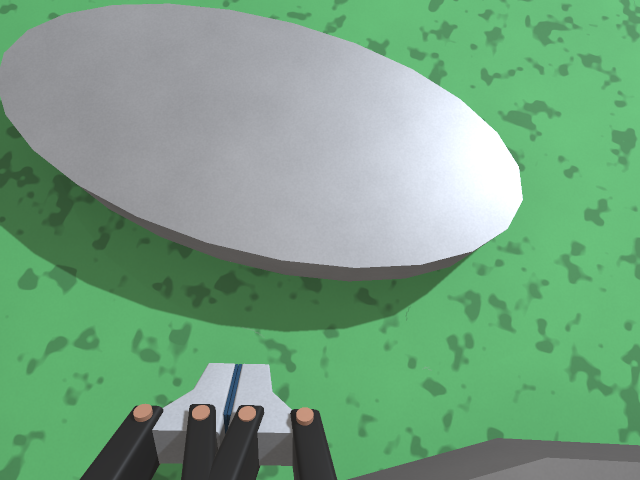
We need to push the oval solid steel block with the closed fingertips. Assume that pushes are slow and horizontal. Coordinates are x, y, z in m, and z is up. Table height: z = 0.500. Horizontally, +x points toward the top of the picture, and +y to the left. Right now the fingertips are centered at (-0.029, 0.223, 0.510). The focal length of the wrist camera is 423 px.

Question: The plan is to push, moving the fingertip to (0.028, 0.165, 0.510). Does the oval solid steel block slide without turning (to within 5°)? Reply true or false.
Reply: false
